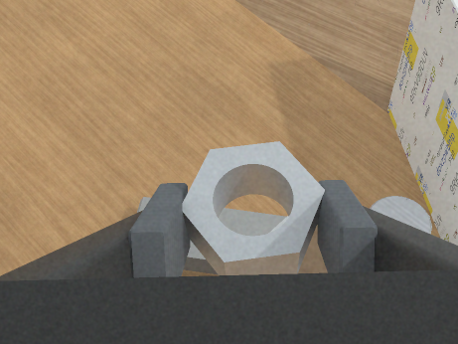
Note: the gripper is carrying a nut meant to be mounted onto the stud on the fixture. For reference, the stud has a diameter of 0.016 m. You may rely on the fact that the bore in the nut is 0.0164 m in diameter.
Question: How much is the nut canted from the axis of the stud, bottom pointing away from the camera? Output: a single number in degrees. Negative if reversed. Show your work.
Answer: If it were straight, the nut would be seen about 31° from end-on
It's seen about 25° from end-on
Its top leans 31 - 25 = 6° toward the camera, so its bottom points away from the camera
=> 6

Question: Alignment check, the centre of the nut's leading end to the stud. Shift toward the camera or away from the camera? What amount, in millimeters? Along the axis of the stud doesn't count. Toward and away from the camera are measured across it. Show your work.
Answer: Bottom at (253, 227), stud at (399, 222)
Gap along the axis ≈ 5.3 mm
Pushed straight on, it lands at (253, 239)
Its miss has a component of 42.9 px toward the camera
Scale that way ≈ 3.71 px/mm
Offset = 42.9 / 3.71 = 11.6 mm
=> away, 11.6 mm

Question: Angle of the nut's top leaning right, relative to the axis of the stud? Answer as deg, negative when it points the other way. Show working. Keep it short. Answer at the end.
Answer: Bottom at (253, 227)
10 mm back along its center line: (253, 206)
If it were straight, that would be at (253, 202)
The difference has a component of 0.8 px right
At about 4.79 px/mm, that's 0.8 / 4.79 = 0.2 mm
Its top leans asin(0.2 / 10) = 1° that way, so its bottom points left
=> 1
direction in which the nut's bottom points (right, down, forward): [-0.03, 0.44, 0.90]
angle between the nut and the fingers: 40 deg
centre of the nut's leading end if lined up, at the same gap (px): (403, 209)
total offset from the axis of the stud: 34.1 mm
